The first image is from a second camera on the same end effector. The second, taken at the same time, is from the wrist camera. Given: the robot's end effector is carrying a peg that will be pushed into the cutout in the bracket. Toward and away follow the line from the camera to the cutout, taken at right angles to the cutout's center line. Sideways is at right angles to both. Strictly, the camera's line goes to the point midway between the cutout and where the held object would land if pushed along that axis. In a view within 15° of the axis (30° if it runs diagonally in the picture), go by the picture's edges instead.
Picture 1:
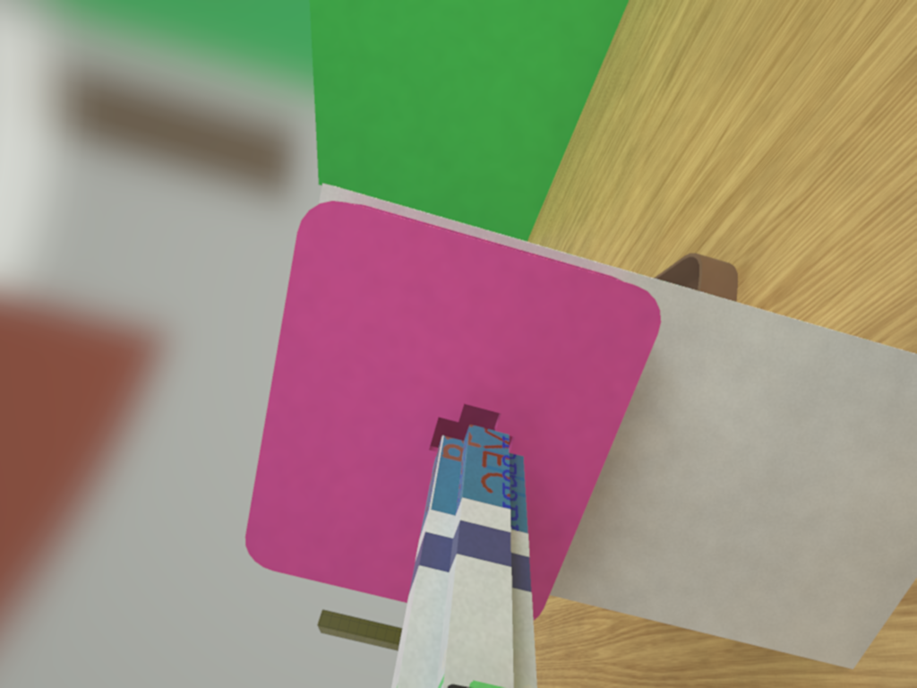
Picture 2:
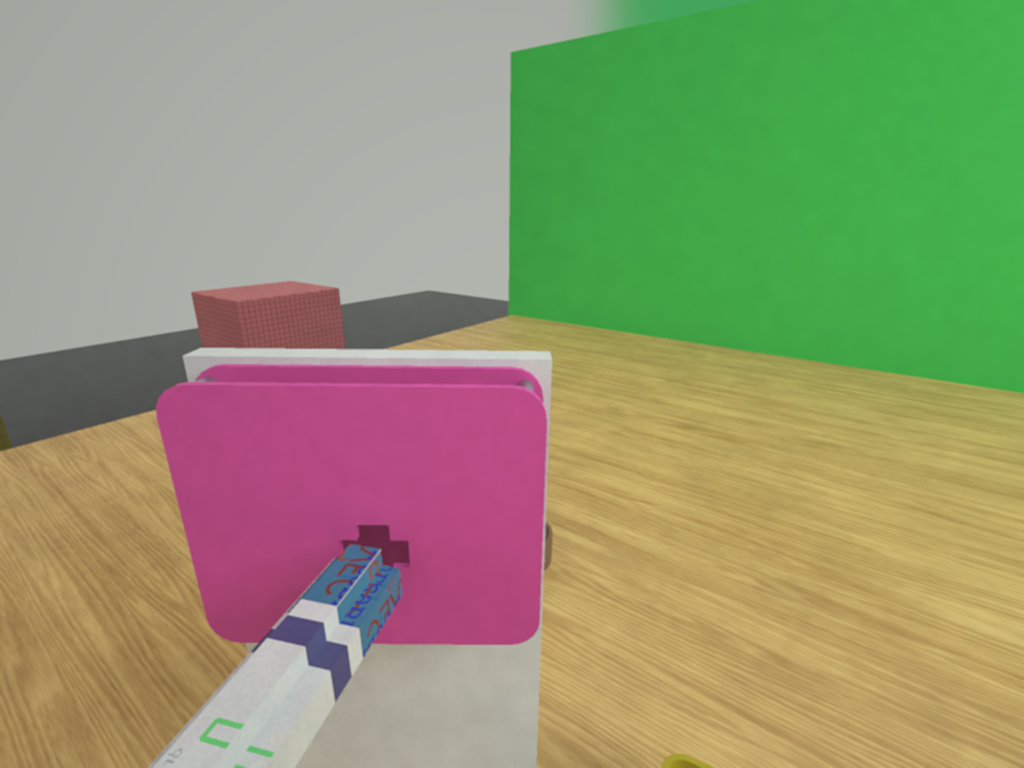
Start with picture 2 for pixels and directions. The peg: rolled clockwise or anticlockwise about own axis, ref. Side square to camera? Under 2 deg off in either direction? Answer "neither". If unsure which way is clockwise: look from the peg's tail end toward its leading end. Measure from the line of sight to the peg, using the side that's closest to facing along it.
Anticlockwise
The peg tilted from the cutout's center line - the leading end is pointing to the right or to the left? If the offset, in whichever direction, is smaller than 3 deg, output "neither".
Right
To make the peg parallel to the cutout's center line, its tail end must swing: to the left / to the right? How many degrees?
Right, 12.9 deg
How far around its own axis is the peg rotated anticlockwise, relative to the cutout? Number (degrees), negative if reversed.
0.6
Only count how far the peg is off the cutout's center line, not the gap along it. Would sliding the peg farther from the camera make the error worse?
Yes
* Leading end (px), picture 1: (477, 460)
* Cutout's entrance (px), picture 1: (471, 443)
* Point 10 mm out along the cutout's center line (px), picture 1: (471, 464)
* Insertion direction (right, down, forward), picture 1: [0.02, -0.27, 0.96]
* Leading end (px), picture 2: (368, 576)
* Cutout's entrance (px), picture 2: (375, 554)
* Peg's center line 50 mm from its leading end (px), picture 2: (231, 758)
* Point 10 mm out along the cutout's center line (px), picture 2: (365, 578)
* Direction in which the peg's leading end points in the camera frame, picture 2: [0.24, -0.32, 0.92]
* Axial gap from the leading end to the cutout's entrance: 0.7 cm
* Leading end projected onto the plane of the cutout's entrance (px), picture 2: (375, 558)
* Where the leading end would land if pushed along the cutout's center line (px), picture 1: (477, 444)
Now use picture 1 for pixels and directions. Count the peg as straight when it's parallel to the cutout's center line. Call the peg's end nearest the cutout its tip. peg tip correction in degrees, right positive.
-4.3
